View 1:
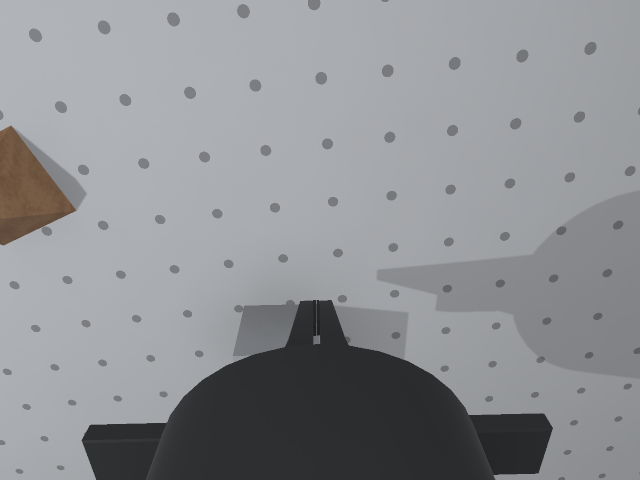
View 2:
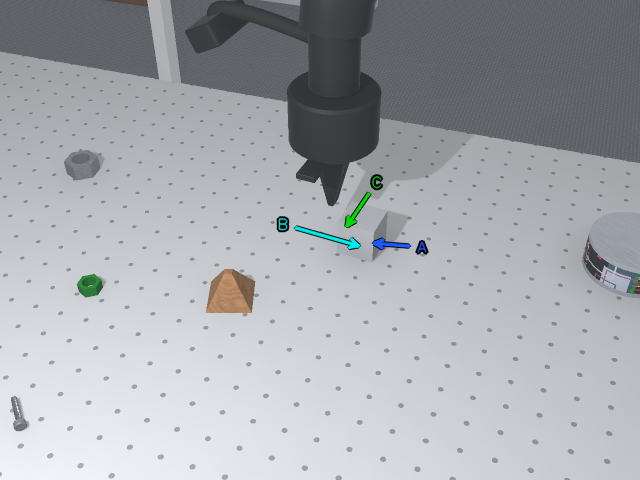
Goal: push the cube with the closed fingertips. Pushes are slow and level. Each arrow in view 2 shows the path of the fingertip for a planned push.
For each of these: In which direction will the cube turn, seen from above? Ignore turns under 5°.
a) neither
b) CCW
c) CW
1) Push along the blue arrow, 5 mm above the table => a
